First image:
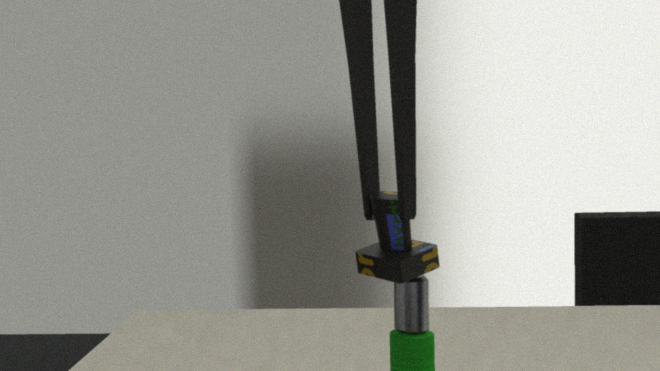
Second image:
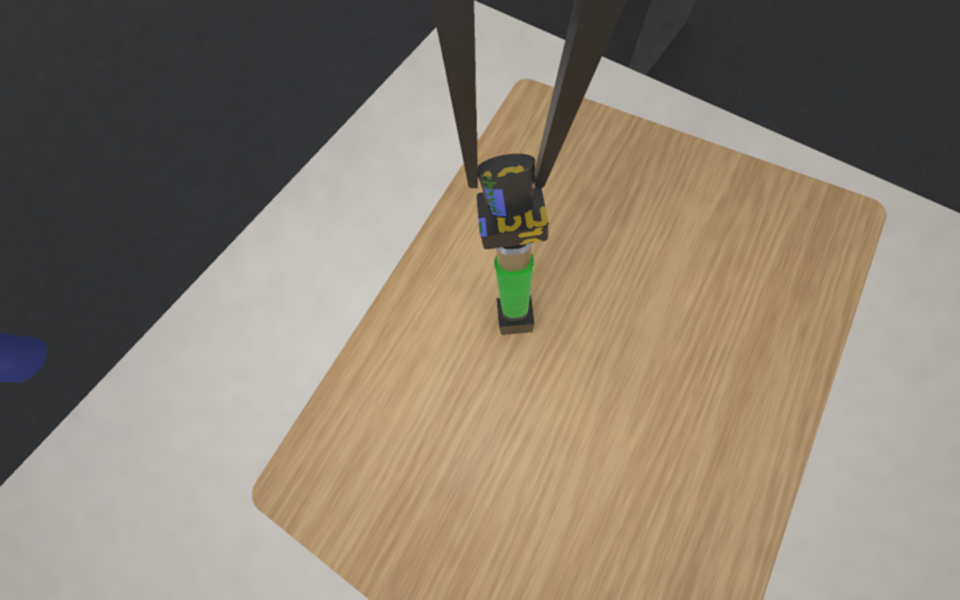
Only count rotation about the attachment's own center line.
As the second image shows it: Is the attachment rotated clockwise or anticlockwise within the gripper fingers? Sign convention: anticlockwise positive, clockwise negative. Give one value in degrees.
+4
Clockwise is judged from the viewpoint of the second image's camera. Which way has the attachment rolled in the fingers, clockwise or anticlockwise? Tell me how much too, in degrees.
Anticlockwise, 4°
